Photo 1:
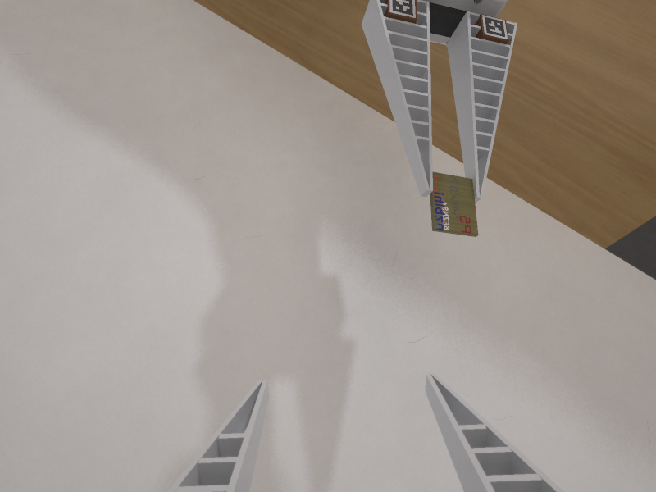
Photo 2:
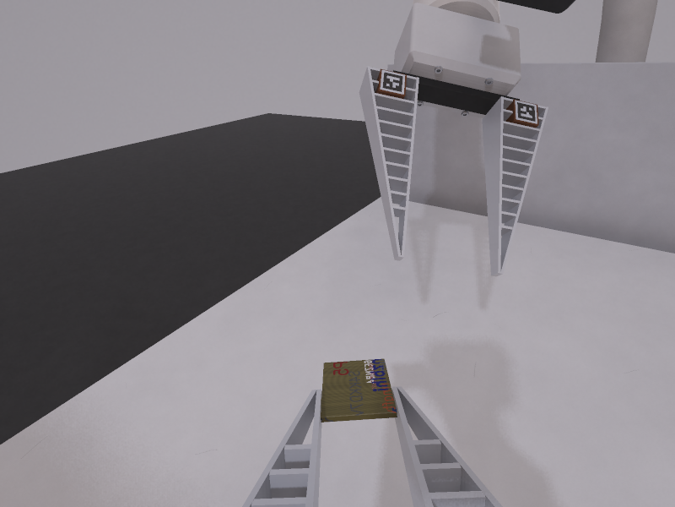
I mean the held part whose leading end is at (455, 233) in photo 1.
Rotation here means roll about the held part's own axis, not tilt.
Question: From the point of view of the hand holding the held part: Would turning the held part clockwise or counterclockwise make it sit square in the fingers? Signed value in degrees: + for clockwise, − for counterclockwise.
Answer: 2.0

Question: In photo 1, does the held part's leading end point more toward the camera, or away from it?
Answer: toward

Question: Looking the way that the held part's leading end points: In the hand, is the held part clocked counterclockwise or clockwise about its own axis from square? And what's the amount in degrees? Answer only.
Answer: counterclockwise, 2.0°

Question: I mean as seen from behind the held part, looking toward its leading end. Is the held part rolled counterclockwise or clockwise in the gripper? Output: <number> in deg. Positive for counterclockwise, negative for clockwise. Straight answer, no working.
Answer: 2.0
